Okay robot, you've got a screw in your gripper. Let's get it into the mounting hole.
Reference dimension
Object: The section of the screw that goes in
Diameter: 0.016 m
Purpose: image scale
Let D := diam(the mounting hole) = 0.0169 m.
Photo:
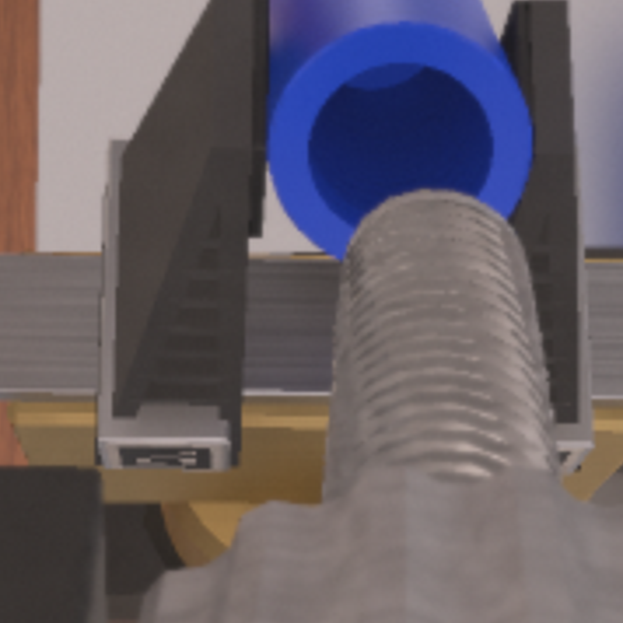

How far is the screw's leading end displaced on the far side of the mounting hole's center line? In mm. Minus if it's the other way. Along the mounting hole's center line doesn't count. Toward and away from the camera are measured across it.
5

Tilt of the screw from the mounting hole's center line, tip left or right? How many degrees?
Right, 4°

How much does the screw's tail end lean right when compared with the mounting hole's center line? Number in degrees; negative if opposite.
-4
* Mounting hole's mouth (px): (400, 152)
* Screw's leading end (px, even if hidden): (434, 273)
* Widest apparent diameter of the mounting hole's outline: 186 px
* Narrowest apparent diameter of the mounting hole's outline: 173 px
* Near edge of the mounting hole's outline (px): (381, 65)
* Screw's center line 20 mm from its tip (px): (438, 382)
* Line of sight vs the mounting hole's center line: 20°
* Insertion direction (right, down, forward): [-0.02, -0.41, 0.91]
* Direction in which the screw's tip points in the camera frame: [0.05, -0.42, 0.91]

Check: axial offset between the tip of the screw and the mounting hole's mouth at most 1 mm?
No
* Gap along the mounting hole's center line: 16 mm
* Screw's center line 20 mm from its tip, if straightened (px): (457, 380)
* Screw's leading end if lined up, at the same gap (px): (414, 215)
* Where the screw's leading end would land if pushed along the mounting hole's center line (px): (419, 205)
